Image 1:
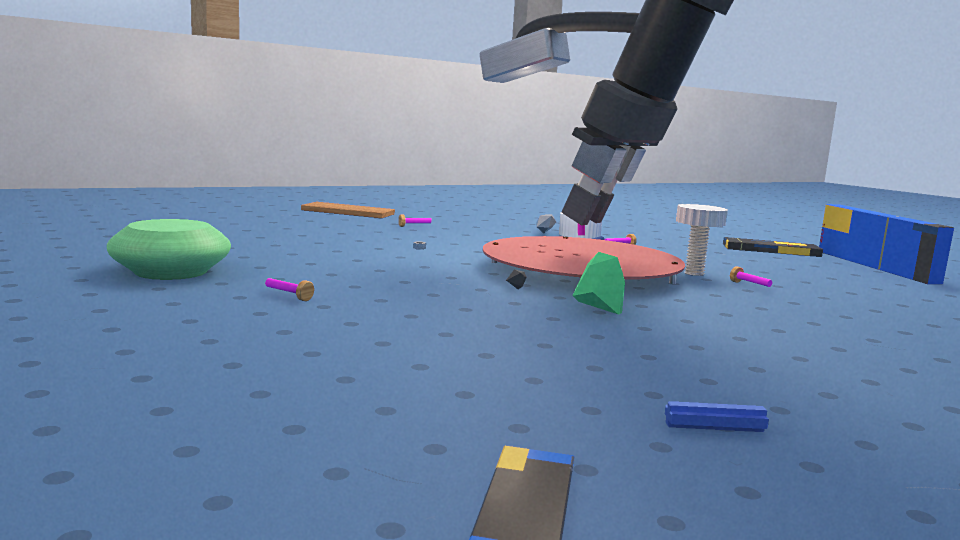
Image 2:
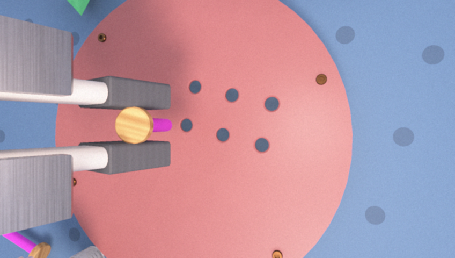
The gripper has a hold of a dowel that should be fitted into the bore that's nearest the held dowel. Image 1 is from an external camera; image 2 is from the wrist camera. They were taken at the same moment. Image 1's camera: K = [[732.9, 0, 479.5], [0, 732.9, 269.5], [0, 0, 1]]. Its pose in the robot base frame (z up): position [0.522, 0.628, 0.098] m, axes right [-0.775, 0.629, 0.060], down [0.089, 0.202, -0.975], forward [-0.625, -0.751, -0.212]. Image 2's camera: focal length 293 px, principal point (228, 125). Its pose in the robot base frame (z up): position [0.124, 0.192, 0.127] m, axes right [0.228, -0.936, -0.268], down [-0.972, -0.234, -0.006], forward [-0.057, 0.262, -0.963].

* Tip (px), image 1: (581, 235)
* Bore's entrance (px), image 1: (576, 254)
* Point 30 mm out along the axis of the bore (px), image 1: (580, 215)
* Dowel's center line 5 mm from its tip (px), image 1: (581, 228)
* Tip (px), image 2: (166, 125)
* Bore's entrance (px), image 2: (185, 125)
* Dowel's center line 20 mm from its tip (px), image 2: (147, 125)
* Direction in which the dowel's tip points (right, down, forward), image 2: [0.14, 0.00, 0.99]
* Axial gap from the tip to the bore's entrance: 15.2 mm
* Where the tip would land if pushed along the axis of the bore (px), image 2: (180, 125)
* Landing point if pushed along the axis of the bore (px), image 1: (579, 254)

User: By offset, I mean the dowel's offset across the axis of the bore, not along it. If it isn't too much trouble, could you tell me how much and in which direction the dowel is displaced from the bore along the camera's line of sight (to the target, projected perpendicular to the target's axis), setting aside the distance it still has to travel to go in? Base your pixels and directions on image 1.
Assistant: 1.2 mm toward the camera

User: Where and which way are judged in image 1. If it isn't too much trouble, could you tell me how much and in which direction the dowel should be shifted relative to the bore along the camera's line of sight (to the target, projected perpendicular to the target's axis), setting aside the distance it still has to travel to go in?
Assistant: 1.2 mm away from the camera
